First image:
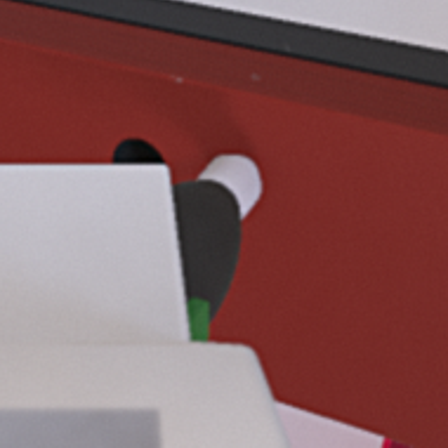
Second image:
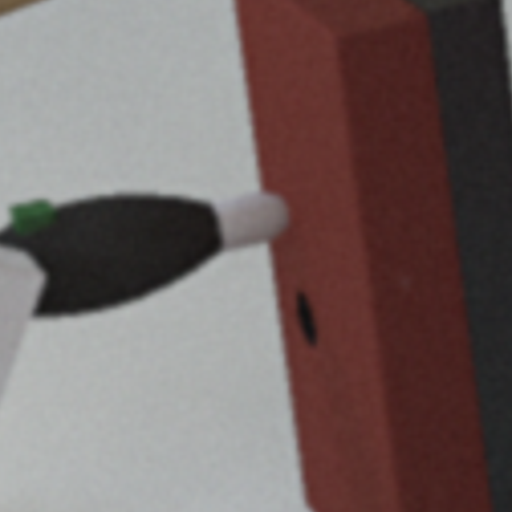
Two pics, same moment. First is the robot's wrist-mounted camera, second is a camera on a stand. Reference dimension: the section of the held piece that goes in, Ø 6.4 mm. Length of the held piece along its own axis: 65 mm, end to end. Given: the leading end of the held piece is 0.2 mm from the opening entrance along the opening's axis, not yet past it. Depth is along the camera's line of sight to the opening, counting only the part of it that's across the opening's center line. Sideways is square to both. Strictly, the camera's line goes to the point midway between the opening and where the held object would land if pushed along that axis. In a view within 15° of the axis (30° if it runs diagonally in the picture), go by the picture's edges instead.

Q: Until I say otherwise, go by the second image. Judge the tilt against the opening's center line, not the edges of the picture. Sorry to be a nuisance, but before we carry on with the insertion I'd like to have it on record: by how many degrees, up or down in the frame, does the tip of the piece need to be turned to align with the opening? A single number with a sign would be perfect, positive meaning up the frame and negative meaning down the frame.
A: +2°
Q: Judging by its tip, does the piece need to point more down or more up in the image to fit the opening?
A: up
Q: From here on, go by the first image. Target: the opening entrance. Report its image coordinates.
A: (139, 166)
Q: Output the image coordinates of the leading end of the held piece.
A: (242, 171)
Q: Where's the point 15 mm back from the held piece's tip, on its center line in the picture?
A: (191, 233)
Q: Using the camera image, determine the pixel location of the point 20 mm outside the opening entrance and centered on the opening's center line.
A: (54, 246)
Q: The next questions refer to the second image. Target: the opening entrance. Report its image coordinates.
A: (306, 319)
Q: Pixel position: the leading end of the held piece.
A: (283, 212)
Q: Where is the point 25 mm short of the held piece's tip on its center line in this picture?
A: (88, 255)
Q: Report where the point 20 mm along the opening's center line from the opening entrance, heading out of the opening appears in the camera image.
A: (152, 360)
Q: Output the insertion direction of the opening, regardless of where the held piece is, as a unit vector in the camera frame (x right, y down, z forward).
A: [0.93, -0.20, 0.31]
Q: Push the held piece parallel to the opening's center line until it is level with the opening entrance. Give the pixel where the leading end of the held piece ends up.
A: (284, 212)
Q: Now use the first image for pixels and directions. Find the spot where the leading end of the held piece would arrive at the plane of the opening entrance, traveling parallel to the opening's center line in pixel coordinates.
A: (243, 170)
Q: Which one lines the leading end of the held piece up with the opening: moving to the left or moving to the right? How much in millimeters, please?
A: Left, 8.8 mm
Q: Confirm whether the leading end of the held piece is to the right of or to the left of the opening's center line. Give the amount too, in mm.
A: Right, 8.8 mm
